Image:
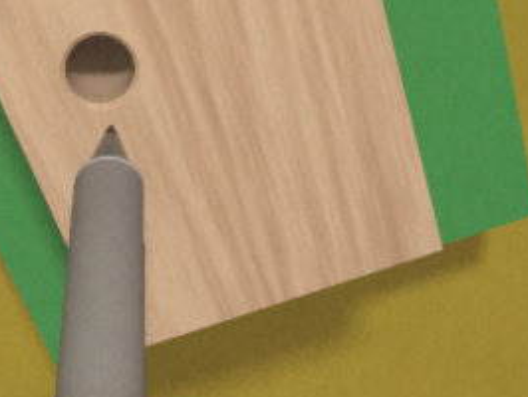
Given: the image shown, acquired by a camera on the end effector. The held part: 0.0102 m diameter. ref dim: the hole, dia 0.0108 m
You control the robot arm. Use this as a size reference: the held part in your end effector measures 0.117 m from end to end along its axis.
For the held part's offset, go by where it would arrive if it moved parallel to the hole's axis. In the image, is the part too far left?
No
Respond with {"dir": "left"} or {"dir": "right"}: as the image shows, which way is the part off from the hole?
{"dir": "right"}
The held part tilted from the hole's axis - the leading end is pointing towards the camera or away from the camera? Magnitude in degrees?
0°
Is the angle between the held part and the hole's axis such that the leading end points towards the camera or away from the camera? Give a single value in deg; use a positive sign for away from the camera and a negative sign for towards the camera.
0
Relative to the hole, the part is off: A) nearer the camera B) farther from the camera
B
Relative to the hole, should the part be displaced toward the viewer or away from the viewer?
Toward the viewer
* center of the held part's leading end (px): (111, 127)
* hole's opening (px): (99, 71)
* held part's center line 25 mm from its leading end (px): (108, 201)
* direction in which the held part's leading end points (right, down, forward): [0.02, -0.64, 0.77]
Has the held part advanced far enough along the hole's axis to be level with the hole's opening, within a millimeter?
yes
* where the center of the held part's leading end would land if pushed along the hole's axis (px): (111, 127)
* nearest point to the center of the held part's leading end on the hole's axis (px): (99, 72)
